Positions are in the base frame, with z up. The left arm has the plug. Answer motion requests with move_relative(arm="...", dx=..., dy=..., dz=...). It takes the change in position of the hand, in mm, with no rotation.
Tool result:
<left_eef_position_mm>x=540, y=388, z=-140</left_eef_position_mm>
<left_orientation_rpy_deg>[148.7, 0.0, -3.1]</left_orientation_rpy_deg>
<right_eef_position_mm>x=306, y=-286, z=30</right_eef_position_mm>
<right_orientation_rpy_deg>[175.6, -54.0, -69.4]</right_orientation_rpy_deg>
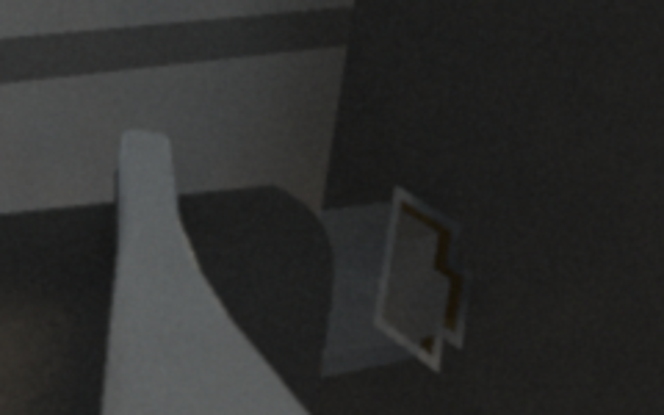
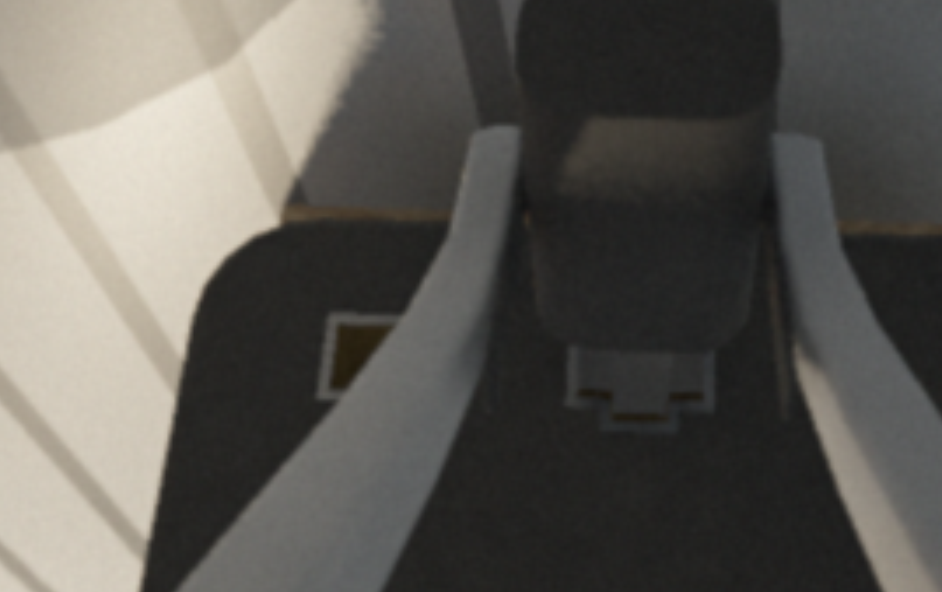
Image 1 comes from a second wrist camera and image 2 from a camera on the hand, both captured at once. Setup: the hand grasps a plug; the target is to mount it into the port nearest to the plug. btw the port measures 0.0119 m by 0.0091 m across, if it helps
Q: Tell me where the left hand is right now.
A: x=540, y=388, z=-140
